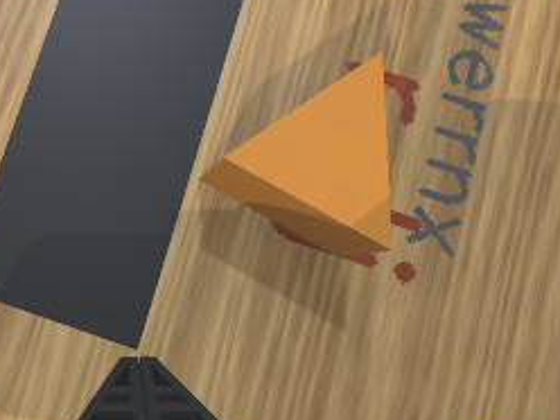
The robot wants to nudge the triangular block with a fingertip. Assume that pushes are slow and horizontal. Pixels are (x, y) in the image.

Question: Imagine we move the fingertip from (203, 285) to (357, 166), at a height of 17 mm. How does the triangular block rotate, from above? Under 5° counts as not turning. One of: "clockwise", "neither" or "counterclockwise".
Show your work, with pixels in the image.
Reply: In the image, it goes mostly right.
The center of mass is at (308, 163).
The push's line passes below the center of mass.
Pushing right, below the center of mass, turns it counterclockwise.
Answer: counterclockwise
